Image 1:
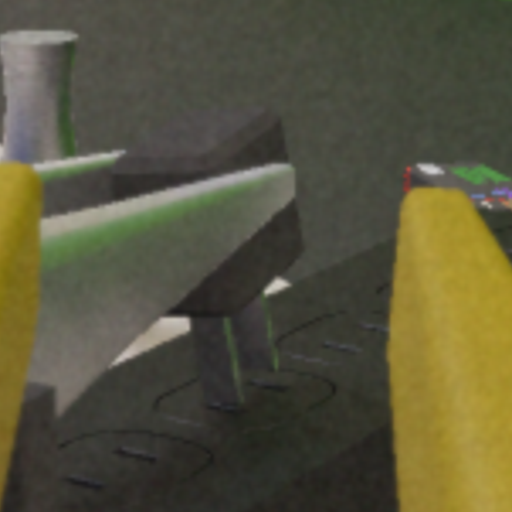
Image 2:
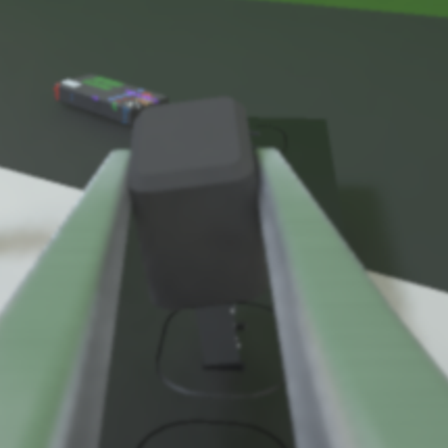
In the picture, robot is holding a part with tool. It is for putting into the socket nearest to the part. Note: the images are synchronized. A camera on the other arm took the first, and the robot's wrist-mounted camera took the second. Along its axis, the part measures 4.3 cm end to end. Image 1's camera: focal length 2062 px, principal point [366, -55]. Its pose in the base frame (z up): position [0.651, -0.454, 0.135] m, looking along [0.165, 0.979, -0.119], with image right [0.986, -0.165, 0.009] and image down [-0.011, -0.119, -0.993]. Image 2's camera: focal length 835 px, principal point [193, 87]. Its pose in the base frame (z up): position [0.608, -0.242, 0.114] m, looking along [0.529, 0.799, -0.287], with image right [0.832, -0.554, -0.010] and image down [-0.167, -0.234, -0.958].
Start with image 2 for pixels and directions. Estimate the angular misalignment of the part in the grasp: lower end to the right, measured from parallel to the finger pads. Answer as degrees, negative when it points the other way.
7

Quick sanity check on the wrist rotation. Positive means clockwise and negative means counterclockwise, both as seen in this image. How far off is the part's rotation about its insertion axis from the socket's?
-6°

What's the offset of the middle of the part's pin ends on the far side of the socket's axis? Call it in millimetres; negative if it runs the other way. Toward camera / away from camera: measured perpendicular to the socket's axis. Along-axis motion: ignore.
0

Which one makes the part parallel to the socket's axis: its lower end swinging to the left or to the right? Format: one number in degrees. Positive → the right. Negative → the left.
-7

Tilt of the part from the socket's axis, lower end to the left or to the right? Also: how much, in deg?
right, 7 degrees

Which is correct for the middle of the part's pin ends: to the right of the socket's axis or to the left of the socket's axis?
left

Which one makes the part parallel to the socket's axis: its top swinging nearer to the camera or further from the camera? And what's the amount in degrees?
further, 8 degrees

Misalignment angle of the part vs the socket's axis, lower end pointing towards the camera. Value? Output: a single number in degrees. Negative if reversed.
-8
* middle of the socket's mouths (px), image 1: [246, 396]
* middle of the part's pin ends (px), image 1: [242, 386]
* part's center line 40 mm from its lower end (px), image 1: [197, 150]
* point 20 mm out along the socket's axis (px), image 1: [246, 275]
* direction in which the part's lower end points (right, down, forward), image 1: [0.17, 0.97, 0.19]
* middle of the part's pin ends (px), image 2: [221, 337]
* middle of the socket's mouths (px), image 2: [225, 344]
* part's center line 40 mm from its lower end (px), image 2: [190, 148]
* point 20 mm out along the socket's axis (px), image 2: [225, 246]
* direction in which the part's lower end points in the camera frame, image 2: [0.14, 0.90, 0.42]
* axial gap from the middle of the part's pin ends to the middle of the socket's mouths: 1 mm
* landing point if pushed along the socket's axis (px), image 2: [221, 344]
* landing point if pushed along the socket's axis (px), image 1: [242, 395]

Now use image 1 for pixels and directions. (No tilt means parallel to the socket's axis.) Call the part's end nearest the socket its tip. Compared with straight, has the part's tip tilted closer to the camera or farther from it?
Farther from the camera.
